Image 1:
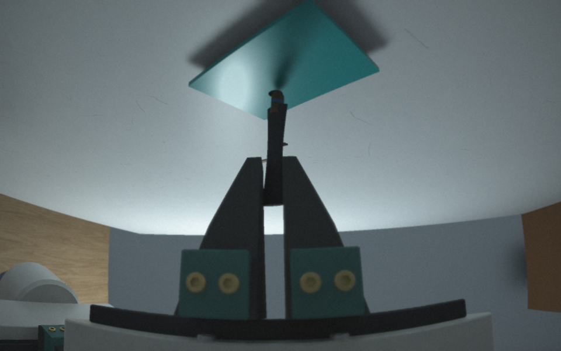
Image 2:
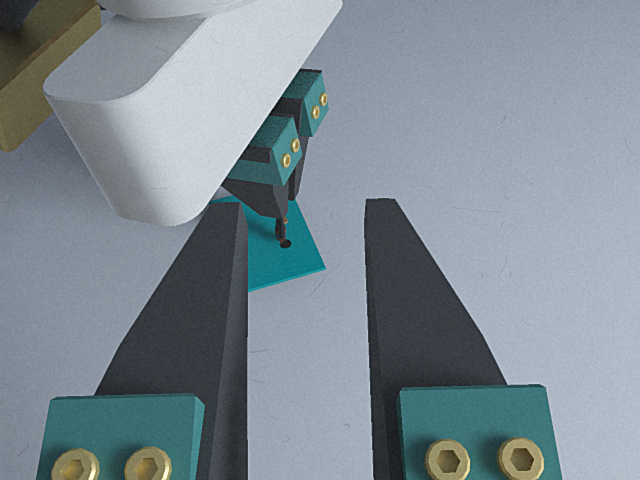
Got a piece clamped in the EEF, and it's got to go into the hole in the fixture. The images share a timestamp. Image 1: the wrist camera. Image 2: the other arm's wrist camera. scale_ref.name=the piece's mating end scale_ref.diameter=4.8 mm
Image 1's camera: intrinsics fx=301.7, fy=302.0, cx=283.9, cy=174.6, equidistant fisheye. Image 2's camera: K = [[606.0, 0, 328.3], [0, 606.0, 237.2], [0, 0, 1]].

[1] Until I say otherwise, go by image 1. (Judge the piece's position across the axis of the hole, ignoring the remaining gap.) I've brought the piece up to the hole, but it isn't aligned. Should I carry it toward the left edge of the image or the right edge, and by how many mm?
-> The left edge, 1.0 mm

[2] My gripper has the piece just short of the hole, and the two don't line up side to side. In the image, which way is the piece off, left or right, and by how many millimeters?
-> Right, 1.0 mm

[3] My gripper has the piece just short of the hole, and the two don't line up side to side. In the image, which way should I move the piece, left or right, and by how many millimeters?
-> Left, 1.0 mm

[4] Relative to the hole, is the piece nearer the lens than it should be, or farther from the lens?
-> Nearer

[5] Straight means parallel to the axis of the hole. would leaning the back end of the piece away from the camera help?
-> no

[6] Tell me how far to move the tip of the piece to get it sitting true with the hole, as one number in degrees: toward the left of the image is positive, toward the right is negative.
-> 4°

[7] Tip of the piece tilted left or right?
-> Right

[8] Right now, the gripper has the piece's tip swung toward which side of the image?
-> Right
